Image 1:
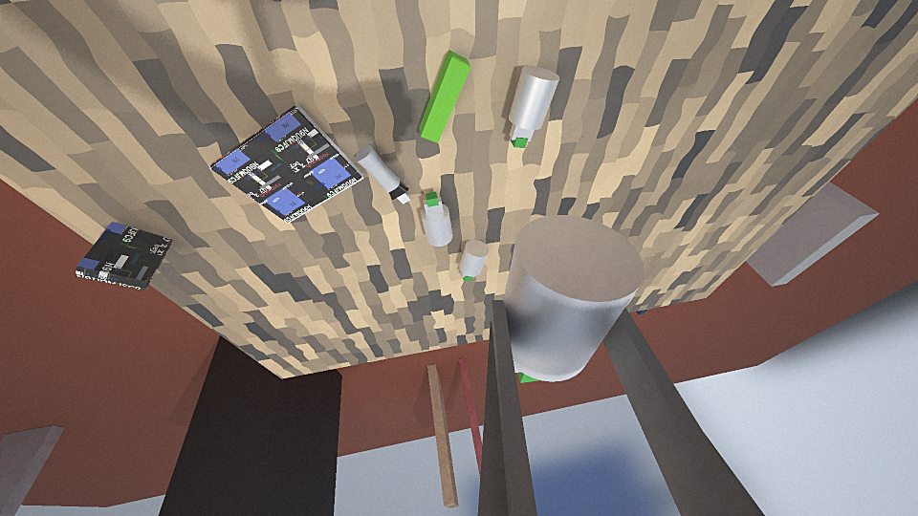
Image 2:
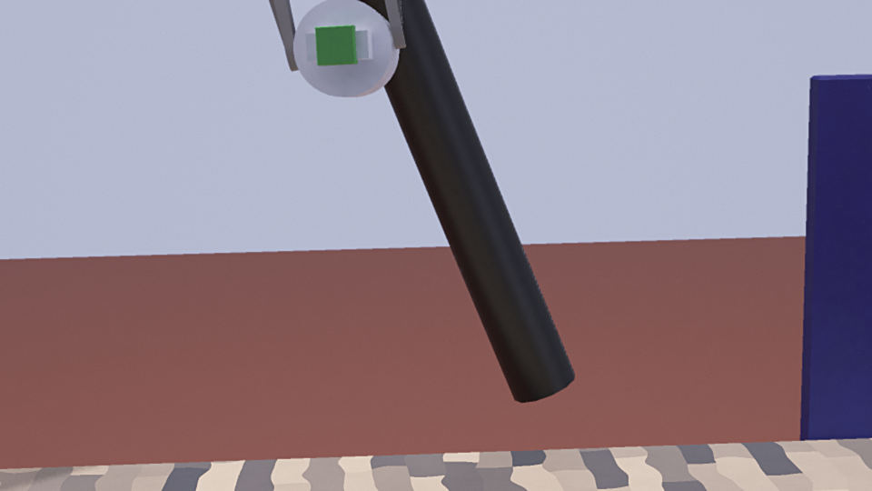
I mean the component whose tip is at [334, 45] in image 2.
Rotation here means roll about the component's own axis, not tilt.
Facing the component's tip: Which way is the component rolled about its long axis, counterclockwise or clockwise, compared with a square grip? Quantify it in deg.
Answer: Clockwise, 9 degrees
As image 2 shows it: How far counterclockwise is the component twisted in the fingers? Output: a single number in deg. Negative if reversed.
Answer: -9
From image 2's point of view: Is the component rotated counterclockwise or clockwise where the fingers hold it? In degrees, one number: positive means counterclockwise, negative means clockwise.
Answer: -9
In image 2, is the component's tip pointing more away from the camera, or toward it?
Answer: Toward
